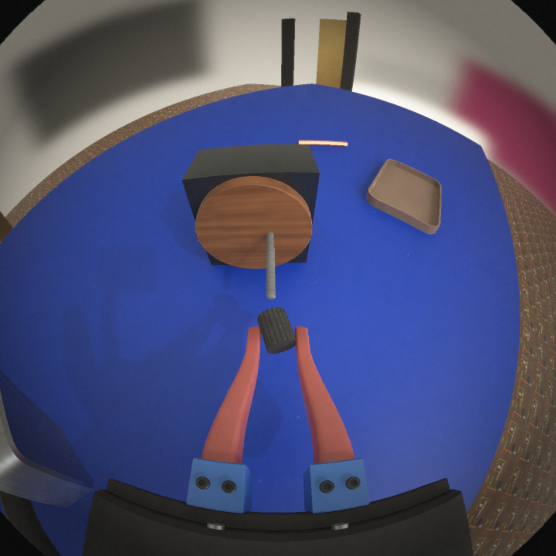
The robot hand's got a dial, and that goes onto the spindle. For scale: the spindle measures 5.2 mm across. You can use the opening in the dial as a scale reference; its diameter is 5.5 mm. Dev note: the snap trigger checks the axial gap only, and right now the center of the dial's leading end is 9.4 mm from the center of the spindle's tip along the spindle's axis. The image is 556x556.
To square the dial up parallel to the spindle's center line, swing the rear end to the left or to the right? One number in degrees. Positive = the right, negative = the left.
-16

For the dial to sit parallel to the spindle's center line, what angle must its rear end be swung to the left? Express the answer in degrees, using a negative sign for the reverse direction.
16

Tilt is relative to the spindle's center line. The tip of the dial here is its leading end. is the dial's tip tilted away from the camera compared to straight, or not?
yes

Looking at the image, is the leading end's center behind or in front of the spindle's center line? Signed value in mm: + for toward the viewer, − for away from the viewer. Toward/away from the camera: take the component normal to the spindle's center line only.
-2

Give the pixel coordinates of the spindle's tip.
(271, 298)

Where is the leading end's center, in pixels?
(271, 315)

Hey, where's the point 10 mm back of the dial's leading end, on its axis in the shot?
(277, 331)

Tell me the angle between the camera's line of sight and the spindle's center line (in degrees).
62

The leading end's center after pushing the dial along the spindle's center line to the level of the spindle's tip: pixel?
(271, 299)
